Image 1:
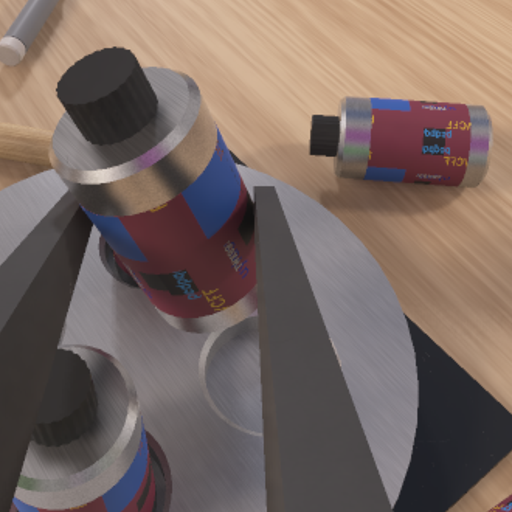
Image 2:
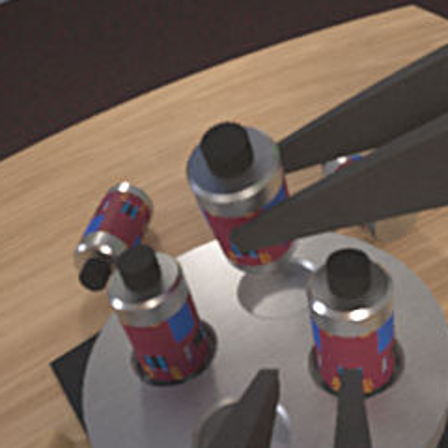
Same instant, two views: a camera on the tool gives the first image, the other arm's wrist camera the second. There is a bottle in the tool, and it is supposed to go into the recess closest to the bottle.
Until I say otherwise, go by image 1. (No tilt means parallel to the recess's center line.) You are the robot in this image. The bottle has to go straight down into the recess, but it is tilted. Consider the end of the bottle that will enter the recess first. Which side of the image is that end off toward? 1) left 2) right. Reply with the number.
2

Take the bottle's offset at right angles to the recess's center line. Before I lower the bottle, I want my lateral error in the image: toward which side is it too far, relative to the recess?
The left.

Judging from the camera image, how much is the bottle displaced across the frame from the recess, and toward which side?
17 mm toward the left
